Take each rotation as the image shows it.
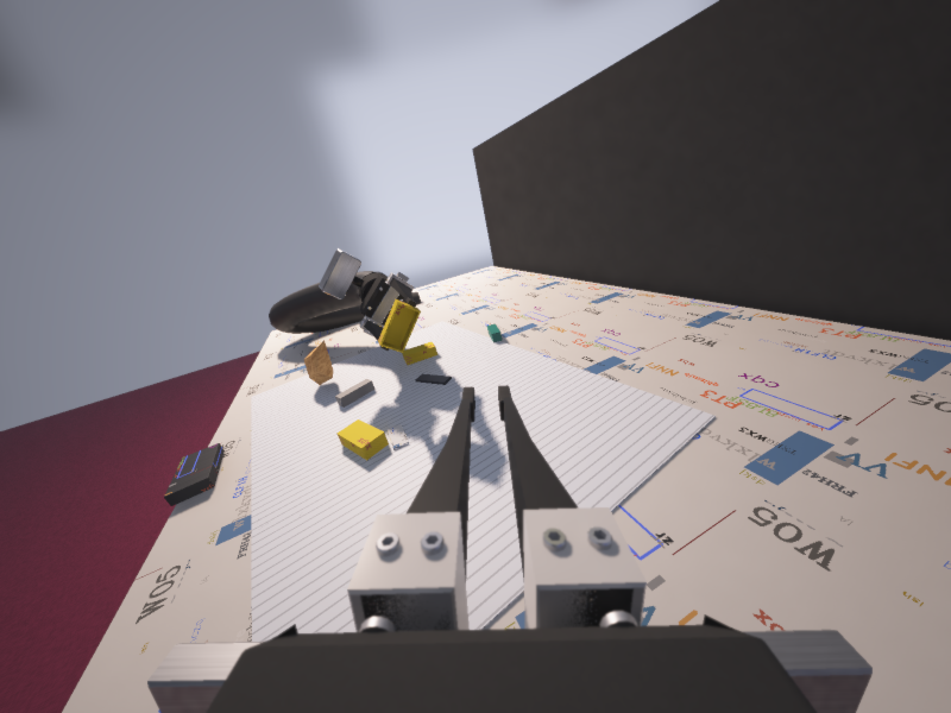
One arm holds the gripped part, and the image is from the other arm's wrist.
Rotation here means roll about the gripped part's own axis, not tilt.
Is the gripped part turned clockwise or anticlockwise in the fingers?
Anticlockwise
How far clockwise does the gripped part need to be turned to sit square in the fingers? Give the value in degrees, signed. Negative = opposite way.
8
